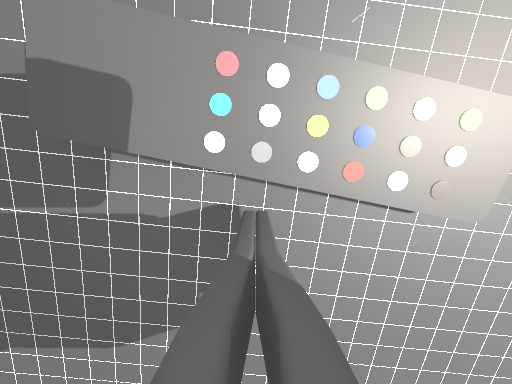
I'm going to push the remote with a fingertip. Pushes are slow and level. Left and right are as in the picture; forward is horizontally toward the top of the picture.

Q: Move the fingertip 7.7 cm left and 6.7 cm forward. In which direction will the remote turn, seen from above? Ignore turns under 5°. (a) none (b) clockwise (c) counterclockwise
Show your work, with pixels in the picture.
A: The push goes from (255, 238) to (10, 44).
In the picture, it goes mostly left.
The center of mass is at (279, 119).
The push's line passes below the center of mass.
Pushing left, below the center of mass, turns it clockwise.
Answer: b

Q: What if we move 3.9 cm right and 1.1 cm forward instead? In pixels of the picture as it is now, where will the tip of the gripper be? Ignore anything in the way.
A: (359, 211)
